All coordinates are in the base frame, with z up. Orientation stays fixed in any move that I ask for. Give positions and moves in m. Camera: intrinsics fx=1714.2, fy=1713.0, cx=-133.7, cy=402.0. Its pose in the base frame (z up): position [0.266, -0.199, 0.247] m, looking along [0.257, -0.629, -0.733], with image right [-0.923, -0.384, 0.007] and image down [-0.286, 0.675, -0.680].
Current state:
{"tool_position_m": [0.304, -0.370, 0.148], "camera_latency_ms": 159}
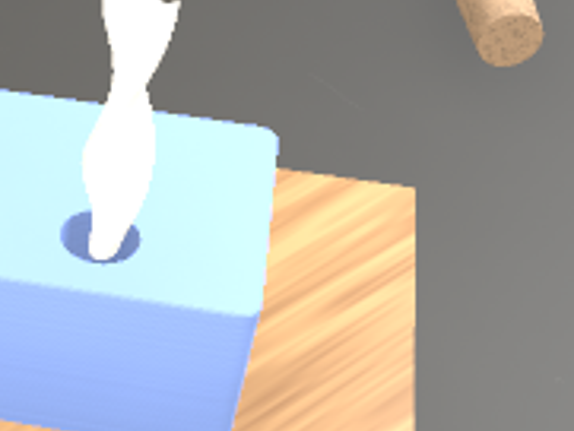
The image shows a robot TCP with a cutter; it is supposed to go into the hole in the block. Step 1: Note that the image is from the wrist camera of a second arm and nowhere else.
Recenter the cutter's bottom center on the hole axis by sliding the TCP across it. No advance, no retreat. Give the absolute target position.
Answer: [0.307, -0.378, 0.148]
